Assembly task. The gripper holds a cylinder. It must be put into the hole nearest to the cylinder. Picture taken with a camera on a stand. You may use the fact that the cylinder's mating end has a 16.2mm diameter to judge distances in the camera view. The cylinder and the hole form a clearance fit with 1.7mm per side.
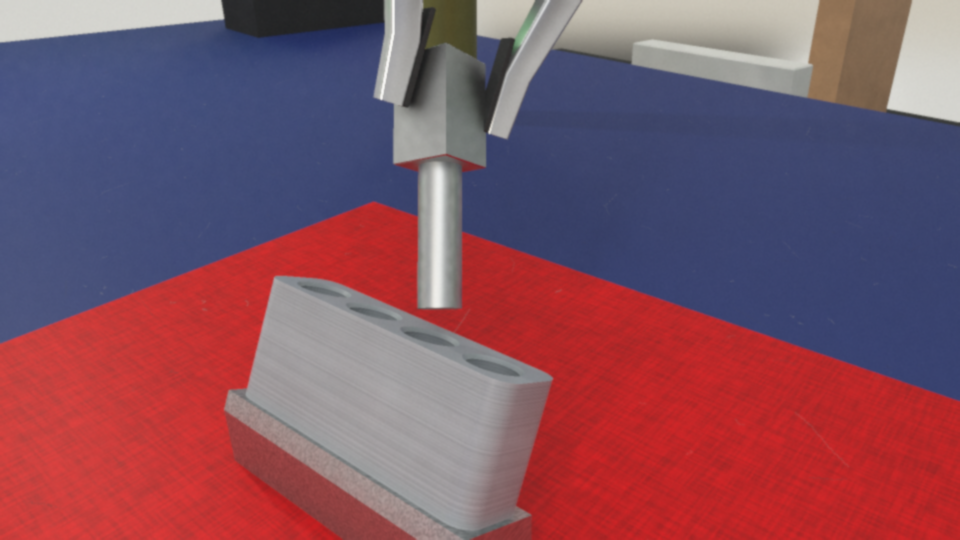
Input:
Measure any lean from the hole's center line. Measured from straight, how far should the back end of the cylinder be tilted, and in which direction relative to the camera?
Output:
12.7°, toward the camera
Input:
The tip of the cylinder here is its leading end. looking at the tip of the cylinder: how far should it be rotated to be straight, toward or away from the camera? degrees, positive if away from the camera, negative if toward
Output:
+12.7°
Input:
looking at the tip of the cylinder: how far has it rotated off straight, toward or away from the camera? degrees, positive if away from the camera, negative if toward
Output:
-12.7°
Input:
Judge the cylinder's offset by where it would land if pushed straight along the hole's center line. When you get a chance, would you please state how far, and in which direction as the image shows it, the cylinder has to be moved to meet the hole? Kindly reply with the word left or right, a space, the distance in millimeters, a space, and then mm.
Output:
left 1 mm
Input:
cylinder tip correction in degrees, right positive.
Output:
-15.0
